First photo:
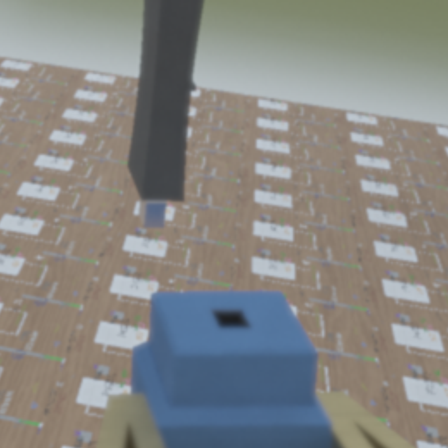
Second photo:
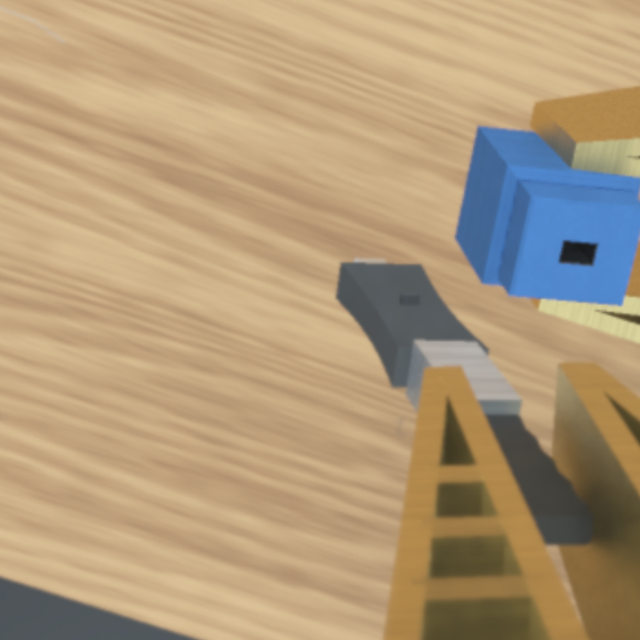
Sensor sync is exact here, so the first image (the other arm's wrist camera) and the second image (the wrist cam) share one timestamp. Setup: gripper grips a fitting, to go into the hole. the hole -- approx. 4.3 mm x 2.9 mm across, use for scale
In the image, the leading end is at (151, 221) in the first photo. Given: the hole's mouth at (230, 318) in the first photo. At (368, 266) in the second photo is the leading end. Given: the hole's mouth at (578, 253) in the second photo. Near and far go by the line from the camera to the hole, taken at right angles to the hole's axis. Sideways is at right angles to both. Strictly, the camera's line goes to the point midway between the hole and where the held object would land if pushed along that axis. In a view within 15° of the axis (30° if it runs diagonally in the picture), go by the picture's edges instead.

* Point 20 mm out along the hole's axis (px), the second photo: (631, 322)
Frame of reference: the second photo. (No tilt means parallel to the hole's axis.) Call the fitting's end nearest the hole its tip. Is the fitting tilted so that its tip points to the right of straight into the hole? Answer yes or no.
no
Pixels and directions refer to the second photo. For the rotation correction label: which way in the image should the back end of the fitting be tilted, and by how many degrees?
Left, 5°
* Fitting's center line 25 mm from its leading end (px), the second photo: (428, 351)
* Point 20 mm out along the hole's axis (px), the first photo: (242, 124)
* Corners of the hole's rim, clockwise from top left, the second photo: (564, 241), (597, 244), (592, 265), (559, 262)
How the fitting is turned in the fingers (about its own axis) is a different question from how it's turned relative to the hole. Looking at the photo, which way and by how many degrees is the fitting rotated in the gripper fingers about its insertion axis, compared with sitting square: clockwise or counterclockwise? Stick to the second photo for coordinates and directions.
clockwise, 7°
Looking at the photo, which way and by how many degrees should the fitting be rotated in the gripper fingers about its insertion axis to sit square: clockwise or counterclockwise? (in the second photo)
counterclockwise, 7°
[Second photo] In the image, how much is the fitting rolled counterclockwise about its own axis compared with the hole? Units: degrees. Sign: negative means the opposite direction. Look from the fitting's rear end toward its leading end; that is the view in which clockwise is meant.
2
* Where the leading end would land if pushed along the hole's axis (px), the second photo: (366, 264)
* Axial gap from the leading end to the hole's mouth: 0.0008 m
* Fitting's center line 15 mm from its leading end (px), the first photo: (162, 99)
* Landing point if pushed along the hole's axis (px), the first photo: (150, 227)
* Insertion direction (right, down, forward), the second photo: [-0.09, -0.37, 0.93]
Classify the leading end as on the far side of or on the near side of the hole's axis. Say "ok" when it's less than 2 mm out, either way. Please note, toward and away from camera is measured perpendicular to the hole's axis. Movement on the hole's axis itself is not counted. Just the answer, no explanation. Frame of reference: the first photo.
Far side
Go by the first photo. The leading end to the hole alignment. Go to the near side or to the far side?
Near side
